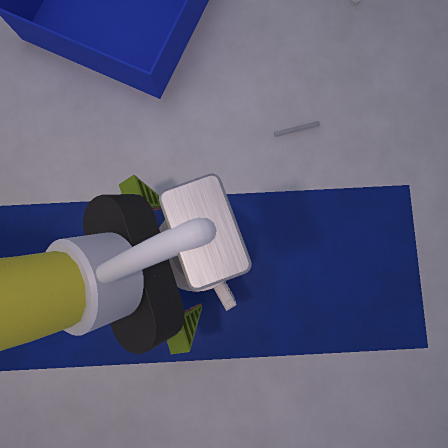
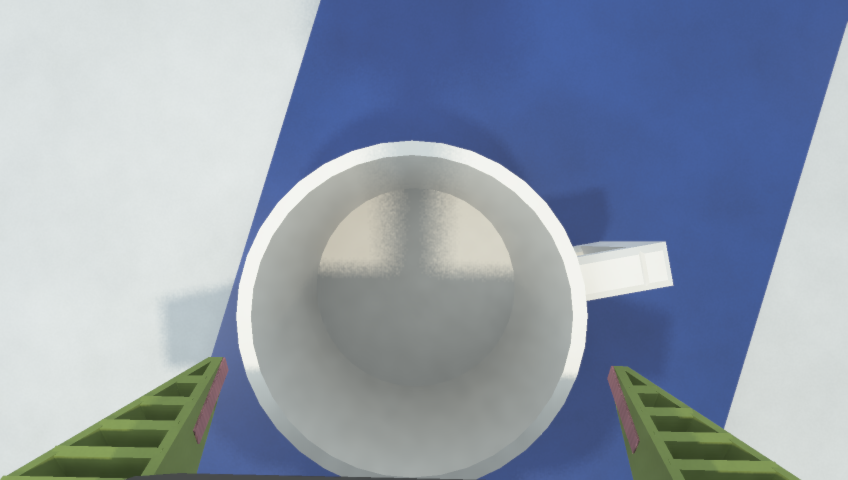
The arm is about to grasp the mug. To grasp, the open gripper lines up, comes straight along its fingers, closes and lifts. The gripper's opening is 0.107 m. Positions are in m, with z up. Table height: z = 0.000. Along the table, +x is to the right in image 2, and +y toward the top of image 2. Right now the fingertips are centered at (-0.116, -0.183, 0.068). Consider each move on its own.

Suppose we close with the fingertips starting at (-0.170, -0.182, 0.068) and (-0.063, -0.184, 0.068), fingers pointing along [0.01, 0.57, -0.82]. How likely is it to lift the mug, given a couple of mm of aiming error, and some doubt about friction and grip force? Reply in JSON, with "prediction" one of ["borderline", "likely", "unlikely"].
{"prediction": "likely"}

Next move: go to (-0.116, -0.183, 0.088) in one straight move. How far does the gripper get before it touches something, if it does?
All the way

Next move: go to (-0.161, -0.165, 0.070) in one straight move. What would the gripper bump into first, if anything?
The mug

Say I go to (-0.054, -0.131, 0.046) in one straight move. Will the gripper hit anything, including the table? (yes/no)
yes
